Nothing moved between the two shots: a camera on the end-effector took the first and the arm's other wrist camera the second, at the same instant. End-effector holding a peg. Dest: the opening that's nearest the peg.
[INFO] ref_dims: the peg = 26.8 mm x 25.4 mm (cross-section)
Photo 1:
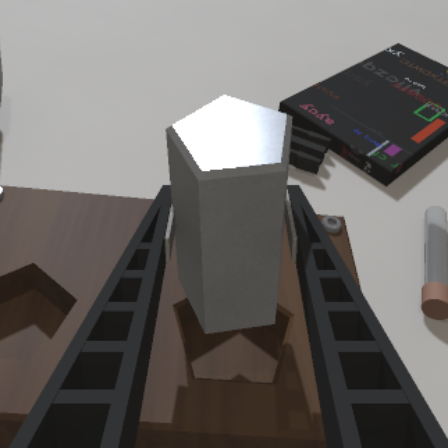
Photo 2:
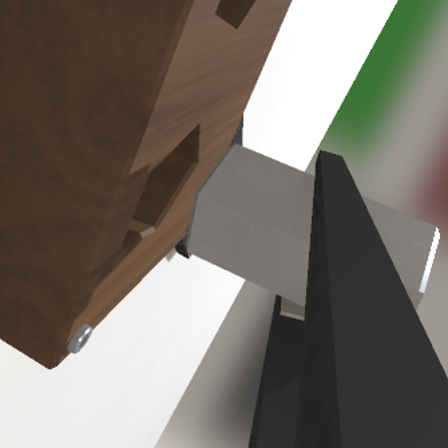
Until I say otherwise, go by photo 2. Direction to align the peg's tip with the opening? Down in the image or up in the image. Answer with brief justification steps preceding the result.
Tip at x=212, y=195, opening at x=166, y=187
Gap along the axis ≈ 10.1 mm
Pushed straight in, it lands at x=176, y=175
Its miss has a component of 14.8 px up in the image
Scale that way ≈ 4.34 px/mm
Offset = 14.8 / 4.34 = 3.4 mm
So: down
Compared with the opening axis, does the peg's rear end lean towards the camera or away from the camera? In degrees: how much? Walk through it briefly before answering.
If it were straight, the peg would be seen about 79° from end-on
It's seen about 73° from end-on
Its rear end leans 79 - 73 = 6° towards the camera, so its tip points away from the camera
So: towards, 6°
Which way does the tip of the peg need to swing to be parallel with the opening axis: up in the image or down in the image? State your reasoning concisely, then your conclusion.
Tip at x=212, y=195
50 mm back along its center line: x=411, y=283
If it were straight, that would be at x=401, y=300
The difference has a component of 19.1 px up in the image
At about 4.59 px/mm, that's 19.1 / 4.59 = 4.2 mm
Its rear end leans asin(4.2 / 50) = 5° that way, so its tip points down in the image
So: up
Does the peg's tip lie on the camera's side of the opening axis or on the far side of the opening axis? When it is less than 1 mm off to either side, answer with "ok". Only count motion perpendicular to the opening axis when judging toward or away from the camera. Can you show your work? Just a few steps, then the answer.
Photo 2: tip at x=212, y=195, opening at x=166, y=187
Photo 1: tip at x=232, y=289, opening at x=234, y=328
Let g be the gap along the axis, d the offset away from photo 2's camera, and s the offset downward in photo 2
s ≈ -3.4 mm
In photo 2 it looks 10.4 mm out along the axis: 0.97 g + 0.26 d = 10.4
In photo 1 it looks 8.5 mm out along the axis: 0.57 g + 0.77 d - 0.3 s = 8.5
Solving: g = 10.1 mm, d = 2.2 mm
So: far side
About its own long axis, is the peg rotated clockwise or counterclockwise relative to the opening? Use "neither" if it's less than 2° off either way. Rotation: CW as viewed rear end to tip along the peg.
counterclockwise
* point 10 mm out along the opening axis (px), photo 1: x=239, y=303
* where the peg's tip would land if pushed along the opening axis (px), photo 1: x=227, y=314
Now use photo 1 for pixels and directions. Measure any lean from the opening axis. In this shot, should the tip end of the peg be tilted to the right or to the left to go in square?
It should be tilted to the left.
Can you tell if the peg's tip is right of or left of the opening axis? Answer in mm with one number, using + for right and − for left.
-2.3
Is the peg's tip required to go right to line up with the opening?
yes
